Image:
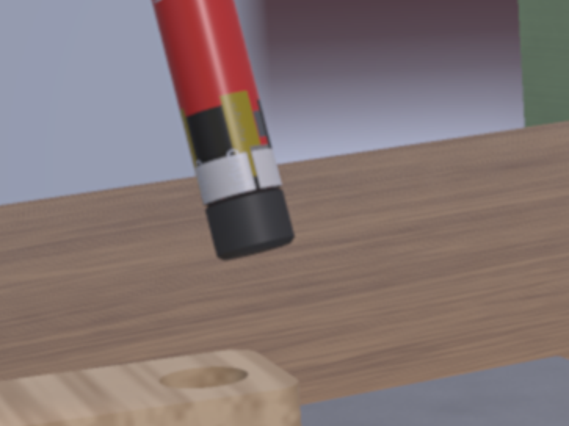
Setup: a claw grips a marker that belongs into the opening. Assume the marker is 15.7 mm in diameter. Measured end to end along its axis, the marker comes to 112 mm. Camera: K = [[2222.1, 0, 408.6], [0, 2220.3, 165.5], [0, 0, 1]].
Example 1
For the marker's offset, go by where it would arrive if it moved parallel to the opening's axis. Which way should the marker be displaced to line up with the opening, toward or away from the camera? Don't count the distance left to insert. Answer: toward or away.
away
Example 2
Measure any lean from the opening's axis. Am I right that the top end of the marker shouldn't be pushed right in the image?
No
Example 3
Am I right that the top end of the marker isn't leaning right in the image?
Yes
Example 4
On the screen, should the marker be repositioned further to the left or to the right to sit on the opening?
It should be repositioned further to the left.
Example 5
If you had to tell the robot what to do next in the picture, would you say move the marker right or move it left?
I'd say move it left.
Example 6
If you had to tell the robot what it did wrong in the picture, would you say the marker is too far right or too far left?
I'd say it's too far right.
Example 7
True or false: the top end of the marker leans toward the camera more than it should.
False
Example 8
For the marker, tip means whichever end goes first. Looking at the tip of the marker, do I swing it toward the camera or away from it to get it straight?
Away
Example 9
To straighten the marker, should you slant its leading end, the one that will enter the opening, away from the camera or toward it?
away
